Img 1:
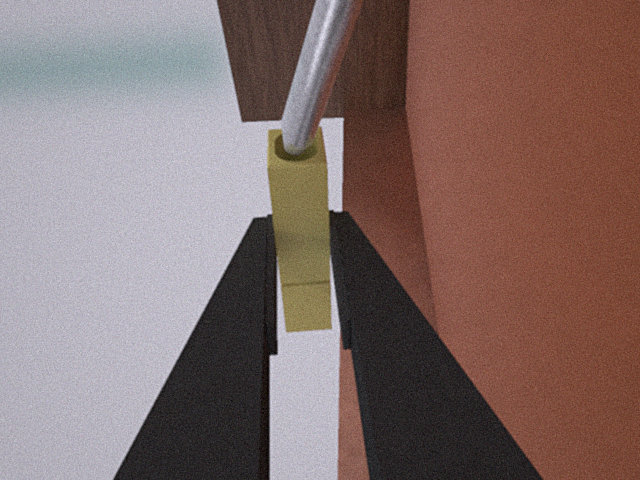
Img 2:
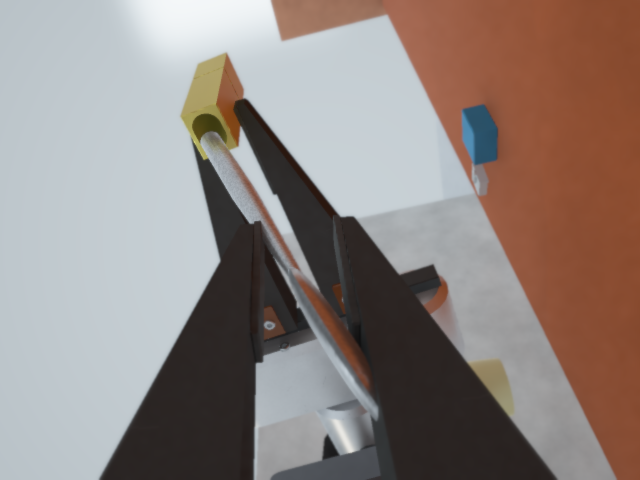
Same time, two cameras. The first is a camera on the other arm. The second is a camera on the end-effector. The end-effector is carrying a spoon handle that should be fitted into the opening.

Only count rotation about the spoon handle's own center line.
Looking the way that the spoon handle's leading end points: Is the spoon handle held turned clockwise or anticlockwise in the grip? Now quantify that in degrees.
Anticlockwise, 22°

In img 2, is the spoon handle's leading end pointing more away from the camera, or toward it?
Away

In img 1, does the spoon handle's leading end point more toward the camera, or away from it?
Away

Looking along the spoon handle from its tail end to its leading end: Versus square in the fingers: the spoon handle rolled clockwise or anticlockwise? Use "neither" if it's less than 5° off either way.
Anticlockwise

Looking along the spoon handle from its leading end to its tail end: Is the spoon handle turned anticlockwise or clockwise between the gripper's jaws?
Clockwise

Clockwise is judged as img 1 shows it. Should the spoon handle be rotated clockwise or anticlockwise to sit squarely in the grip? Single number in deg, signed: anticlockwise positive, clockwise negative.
-22
